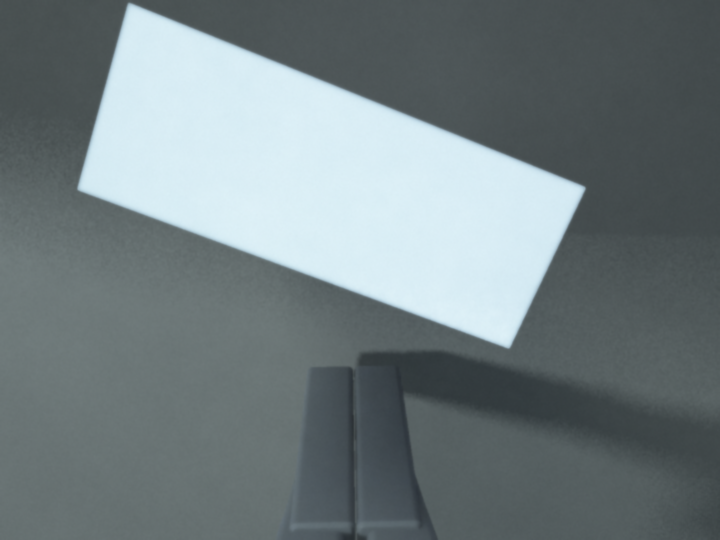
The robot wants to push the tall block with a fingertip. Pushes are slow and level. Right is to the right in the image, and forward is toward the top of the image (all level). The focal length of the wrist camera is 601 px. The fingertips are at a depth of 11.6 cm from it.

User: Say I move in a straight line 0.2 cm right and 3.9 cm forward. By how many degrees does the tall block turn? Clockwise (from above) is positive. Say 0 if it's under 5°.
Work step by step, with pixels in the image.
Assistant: The push goes from (353, 380) to (365, 179).
In the image, it goes mostly up.
The center of mass is at (339, 162). Projected to the push's height, it's at (341, 153).
The push's line passes right of the center of mass.
Pushing up, right of the center of mass, turns it counterclockwise.
Answer: -22
